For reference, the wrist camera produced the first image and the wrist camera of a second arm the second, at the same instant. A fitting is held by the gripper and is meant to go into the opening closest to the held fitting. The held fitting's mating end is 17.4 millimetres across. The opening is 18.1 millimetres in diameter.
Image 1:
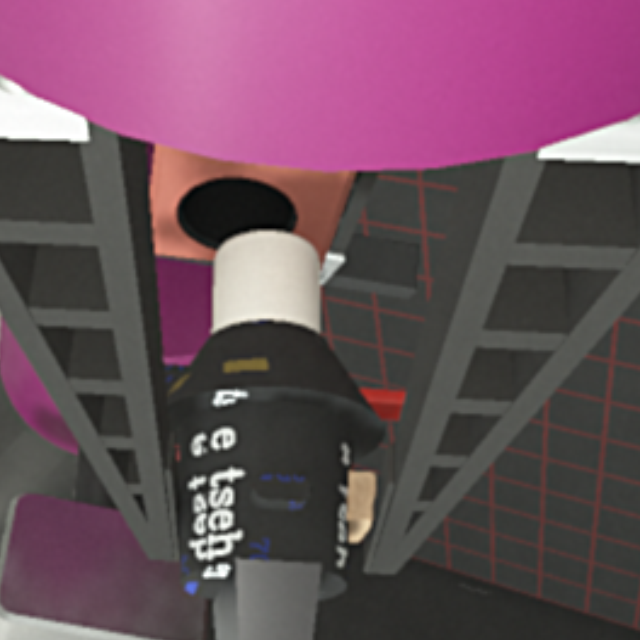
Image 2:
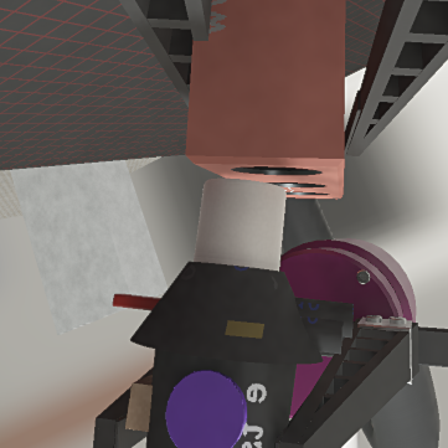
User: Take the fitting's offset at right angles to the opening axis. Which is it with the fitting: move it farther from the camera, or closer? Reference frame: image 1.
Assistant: Move it closer to the camera, 6 mm.
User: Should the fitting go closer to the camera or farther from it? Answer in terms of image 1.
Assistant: Closer
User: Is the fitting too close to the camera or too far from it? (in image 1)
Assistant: Too far
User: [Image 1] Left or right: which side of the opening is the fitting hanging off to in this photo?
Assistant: right
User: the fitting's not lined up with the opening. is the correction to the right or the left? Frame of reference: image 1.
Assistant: to the left
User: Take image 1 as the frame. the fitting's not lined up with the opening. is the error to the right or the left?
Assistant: to the right
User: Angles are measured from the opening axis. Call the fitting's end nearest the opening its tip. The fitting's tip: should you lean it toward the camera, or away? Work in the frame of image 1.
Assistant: away
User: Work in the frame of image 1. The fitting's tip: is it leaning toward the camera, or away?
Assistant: toward
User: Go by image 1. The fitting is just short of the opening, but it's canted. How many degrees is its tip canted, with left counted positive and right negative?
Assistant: +3°
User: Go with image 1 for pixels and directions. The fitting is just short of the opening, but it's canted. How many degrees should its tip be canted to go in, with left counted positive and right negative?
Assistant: -3°
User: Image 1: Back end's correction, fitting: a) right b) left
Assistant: b
